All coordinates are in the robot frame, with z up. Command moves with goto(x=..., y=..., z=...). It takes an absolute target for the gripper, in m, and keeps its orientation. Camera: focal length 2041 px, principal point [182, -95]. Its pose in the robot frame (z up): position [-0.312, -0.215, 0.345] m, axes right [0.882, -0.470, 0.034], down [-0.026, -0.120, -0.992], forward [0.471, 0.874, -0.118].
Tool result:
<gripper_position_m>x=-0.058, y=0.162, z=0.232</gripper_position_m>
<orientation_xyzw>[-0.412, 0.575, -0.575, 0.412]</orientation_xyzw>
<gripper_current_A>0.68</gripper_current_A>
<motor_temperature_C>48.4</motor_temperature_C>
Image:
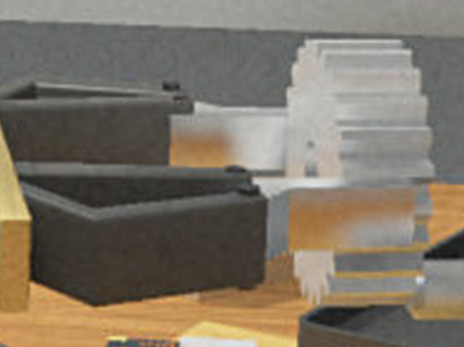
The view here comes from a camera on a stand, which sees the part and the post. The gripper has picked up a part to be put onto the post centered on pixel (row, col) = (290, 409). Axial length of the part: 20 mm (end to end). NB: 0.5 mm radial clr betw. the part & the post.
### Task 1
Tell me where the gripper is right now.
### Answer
x=-0.058, y=0.162, z=0.232
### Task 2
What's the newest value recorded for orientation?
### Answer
[-0.412, 0.575, -0.575, 0.412]
